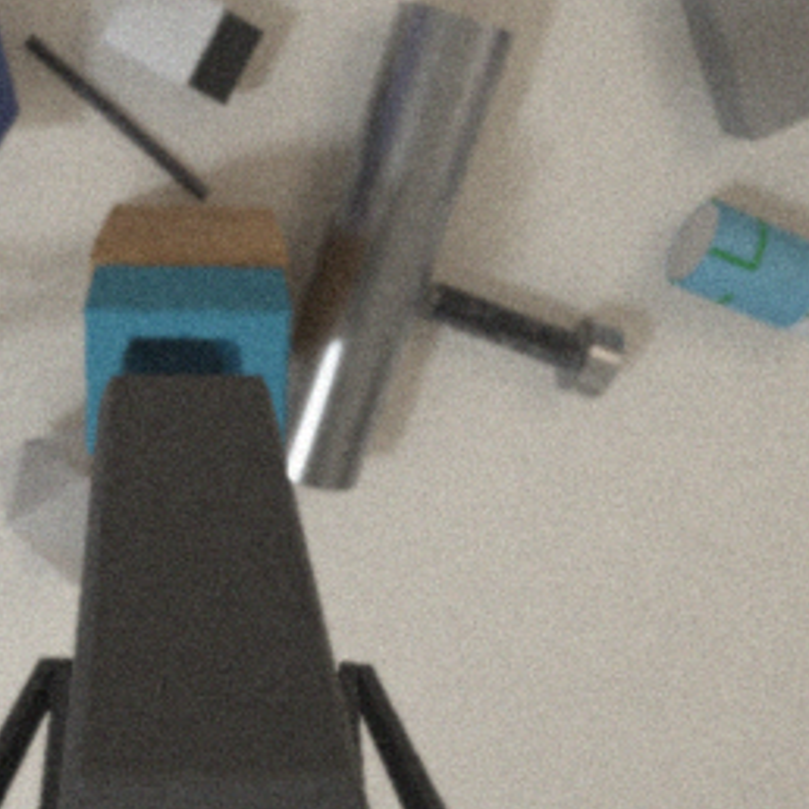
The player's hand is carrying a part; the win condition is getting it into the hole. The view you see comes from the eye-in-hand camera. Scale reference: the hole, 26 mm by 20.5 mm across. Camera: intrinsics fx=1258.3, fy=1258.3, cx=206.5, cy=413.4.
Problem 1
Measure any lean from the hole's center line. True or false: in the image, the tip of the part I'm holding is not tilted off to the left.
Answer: False
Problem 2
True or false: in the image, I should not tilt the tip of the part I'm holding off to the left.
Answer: True
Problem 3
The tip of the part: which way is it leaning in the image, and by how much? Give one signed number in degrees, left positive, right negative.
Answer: 2°
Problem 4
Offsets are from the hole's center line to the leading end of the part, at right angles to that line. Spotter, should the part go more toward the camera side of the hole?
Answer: No
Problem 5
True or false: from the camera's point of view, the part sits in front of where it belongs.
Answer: True
